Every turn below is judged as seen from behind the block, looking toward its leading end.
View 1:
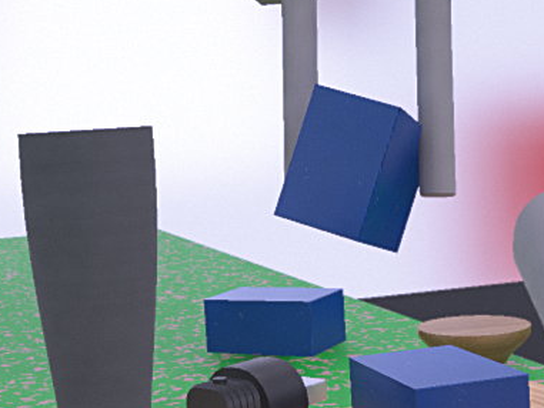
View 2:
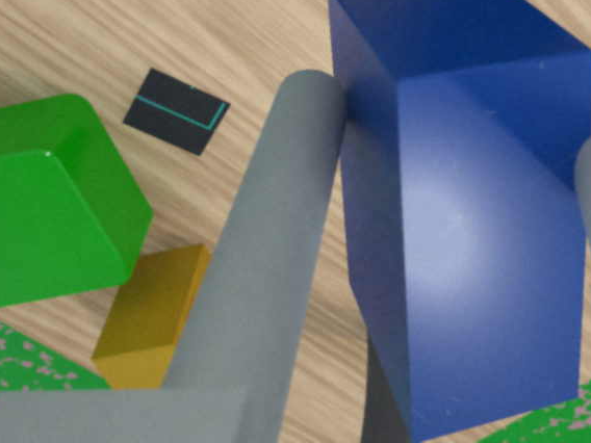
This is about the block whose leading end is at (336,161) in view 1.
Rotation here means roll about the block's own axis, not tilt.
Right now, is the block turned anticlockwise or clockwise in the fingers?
anticlockwise

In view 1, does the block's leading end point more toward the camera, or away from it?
toward
